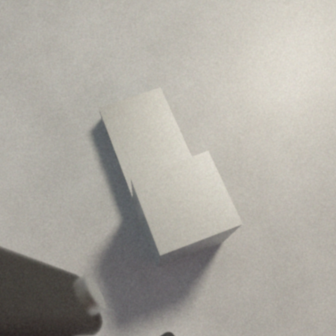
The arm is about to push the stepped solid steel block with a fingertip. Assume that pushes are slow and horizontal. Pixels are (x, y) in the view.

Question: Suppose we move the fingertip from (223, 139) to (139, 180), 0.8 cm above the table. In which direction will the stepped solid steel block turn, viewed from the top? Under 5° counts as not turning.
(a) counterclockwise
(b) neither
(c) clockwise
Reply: a

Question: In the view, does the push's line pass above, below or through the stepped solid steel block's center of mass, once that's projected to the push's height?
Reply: Above it

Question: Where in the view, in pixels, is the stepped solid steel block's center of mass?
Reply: (169, 188)

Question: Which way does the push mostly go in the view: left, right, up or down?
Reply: left
